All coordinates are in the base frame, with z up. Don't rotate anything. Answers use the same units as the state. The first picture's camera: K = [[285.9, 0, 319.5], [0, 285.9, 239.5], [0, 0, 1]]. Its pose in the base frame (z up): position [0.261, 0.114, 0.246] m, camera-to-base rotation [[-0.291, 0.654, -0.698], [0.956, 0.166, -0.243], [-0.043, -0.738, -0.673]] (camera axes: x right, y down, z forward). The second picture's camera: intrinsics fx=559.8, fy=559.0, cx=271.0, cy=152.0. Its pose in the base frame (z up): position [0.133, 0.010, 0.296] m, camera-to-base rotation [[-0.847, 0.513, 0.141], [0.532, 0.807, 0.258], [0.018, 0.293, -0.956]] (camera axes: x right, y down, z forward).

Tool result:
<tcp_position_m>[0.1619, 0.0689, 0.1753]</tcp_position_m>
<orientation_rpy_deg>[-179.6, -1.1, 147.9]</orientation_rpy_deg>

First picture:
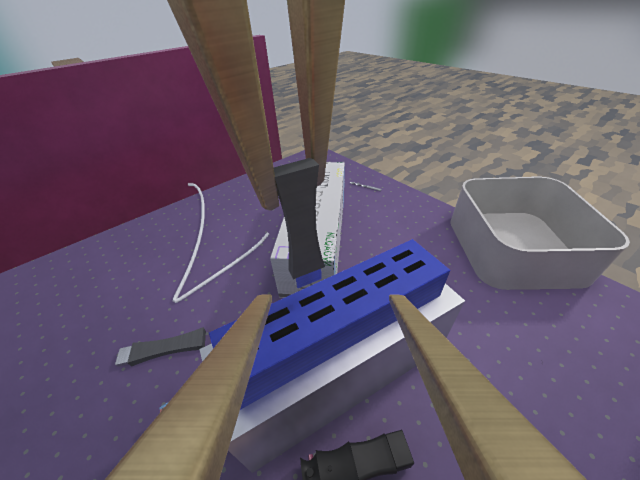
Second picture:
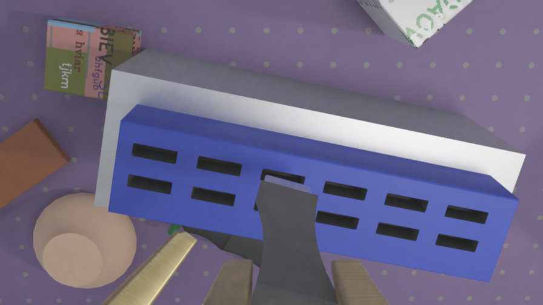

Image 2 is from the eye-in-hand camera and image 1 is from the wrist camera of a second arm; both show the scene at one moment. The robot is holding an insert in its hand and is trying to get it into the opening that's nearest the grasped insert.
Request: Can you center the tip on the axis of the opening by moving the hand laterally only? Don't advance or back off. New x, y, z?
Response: [0.1637, 0.0707, 0.1753]

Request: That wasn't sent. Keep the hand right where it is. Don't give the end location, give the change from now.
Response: [0.0000, 0.0000, 0.0000]
